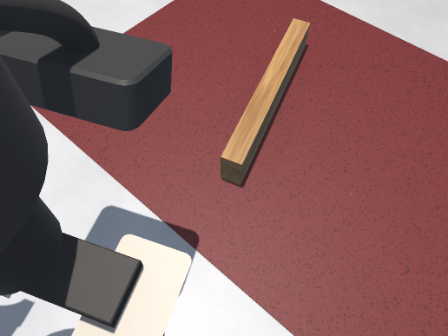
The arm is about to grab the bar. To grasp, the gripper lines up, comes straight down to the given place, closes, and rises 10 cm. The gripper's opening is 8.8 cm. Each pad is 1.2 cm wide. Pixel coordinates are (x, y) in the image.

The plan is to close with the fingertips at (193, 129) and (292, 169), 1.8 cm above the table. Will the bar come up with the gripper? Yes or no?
Yes
